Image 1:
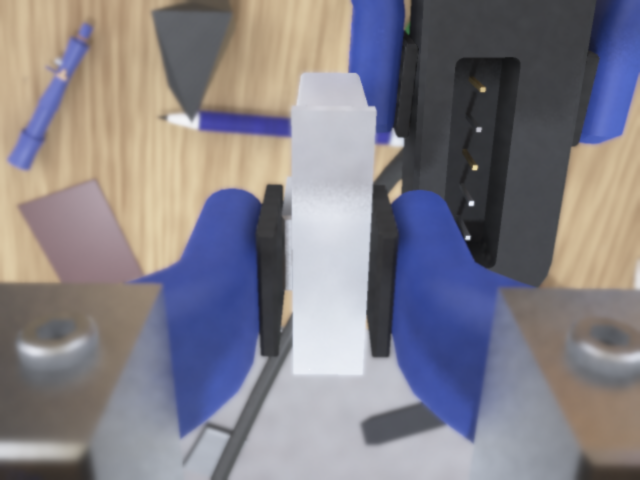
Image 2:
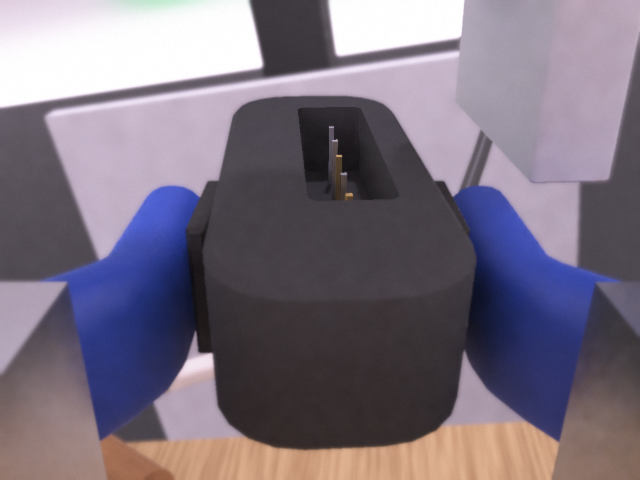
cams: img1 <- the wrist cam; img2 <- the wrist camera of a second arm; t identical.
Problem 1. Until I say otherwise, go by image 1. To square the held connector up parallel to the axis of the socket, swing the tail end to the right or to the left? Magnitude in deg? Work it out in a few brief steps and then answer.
Leading end at [328, 180]
20 mm back along its center line: [330, 237]
If it were straight, that would be at [327, 235]
The difference has a component of 1.9 px to the right
At about 7.94 px/mm, that's 1.9 / 7.94 = 0.2 mm
Its tail end leans asin(0.2 / 20) = 1° that way, so its leading end points to the left
Answer: 1° left
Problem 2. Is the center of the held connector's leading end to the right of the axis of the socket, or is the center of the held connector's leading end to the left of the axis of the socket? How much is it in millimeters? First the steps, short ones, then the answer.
Leading end at [328, 180], socket at [477, 170]
Gap along the axis ≈ 0.3 mm
Pushed straight in, it lands at [328, 180]
Its miss has a component of 145.0 px to the left
Scale that way ≈ 6.59 px/mm
Offset = 145.0 / 6.59 = 22.0 mm
Answer: 22.0 mm left
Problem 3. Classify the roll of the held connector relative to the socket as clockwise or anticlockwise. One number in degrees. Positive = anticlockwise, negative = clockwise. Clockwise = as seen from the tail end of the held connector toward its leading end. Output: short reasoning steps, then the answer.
Across its leading end, its midline runs from [300, 180] to [355, 181]
Matched to the socket, that would run from [300, 181] to [355, 180]
So it's rolled about 1° clockwise
Answer: -1
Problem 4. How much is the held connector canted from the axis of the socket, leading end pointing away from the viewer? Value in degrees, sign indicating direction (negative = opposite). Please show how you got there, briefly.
Leading end at [328, 180]
20 mm back along its center line: [330, 237]
If it were straight, that would be at [327, 235]
The difference has a component of 1.9 px away from the viewer
At about 7.35 px/mm, that's 1.9 / 7.35 = 0.3 mm
Its tail end leans asin(0.3 / 20) = 1° that way, so its leading end points toward the viewer
Answer: -1
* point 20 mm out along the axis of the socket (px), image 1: [511, 223]
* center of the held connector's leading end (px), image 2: [517, 134]
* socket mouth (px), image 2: [339, 144]
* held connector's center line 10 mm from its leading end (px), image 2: [528, 53]
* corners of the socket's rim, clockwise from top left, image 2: [297, 107], [360, 106], [401, 199], [307, 201]
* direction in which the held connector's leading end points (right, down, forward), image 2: [0.01, 0.90, 0.45]
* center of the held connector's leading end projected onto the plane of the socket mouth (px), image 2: [517, 137]
